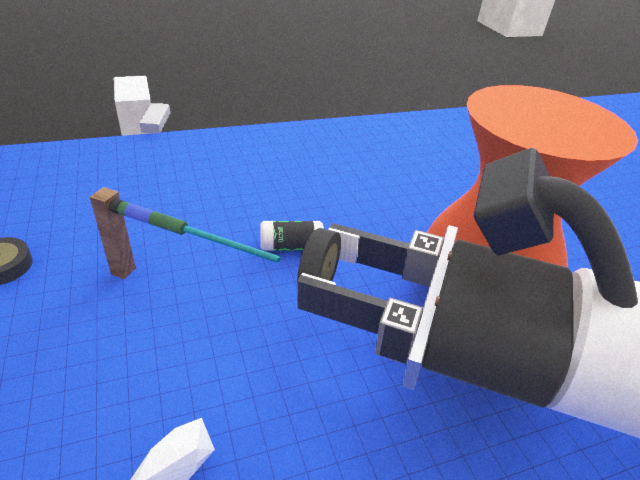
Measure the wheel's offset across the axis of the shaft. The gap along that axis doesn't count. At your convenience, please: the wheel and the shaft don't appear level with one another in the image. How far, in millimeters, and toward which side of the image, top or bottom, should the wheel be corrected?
Toward the bottom, 5.2 mm
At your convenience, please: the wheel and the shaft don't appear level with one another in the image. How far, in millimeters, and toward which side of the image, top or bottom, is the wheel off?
Toward the top, 5.2 mm
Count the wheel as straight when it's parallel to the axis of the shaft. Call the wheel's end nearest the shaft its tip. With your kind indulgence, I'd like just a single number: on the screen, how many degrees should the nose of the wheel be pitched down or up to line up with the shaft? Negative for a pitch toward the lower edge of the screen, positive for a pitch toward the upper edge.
+2.2°
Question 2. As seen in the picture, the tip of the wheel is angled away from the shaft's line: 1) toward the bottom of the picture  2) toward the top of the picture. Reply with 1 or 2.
1
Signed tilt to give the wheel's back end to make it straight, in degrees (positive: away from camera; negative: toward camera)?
+2.1°
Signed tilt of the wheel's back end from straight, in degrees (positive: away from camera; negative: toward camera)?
-2.1°
